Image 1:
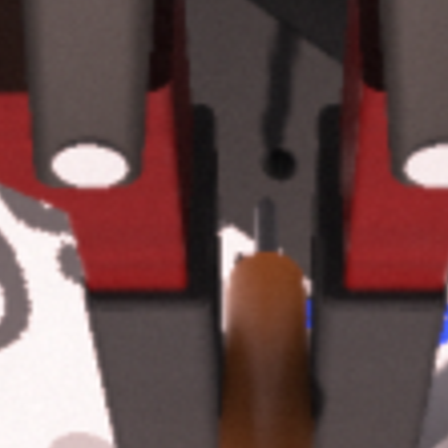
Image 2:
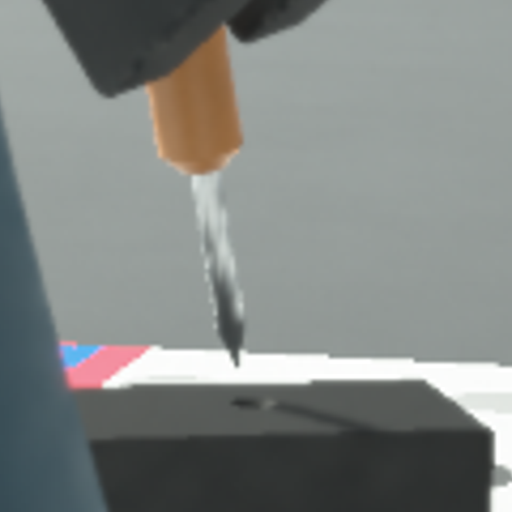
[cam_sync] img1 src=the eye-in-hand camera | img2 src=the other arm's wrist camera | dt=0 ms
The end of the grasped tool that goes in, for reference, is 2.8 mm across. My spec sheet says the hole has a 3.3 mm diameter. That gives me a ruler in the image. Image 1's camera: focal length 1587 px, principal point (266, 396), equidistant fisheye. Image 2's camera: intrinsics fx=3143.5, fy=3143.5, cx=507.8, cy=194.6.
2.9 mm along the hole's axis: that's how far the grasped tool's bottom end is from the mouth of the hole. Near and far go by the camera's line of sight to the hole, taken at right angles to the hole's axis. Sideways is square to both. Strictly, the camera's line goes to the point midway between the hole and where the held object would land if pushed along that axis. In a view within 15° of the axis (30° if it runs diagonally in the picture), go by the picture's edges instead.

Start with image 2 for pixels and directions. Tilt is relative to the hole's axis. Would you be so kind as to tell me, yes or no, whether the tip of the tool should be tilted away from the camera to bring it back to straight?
No
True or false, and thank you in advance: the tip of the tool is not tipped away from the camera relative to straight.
False
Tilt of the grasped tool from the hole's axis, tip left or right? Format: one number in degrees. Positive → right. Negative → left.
9.8
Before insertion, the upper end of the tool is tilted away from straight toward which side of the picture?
Left
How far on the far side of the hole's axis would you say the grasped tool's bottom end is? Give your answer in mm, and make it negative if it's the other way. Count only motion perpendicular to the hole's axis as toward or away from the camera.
2.9
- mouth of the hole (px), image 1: (279, 163)
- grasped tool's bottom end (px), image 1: (266, 197)
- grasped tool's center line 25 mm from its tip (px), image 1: (266, 297)
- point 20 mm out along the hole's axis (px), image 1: (235, 235)
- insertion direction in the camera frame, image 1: [0.24, -0.51, 0.83]
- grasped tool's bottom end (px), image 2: (237, 367)
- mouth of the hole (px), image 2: (253, 402)
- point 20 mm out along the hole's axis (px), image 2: (257, 197)
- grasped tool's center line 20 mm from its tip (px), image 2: (205, 173)
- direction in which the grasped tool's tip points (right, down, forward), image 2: [0.13, 0.94, 0.30]
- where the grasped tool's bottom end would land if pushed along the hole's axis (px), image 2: (237, 396)
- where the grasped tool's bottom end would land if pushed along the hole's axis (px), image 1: (272, 187)
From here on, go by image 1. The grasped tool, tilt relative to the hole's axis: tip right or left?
left
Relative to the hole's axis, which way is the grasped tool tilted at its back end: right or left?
right
